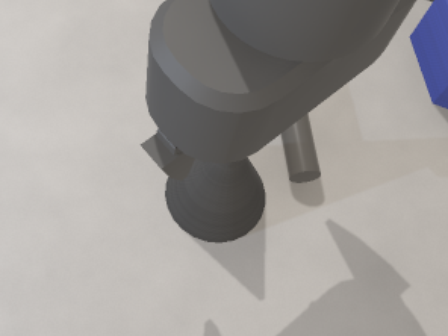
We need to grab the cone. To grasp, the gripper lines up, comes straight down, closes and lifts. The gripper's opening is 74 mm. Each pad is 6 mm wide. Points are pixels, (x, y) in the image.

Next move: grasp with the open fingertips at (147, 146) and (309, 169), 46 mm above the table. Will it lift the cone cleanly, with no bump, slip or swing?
Yes
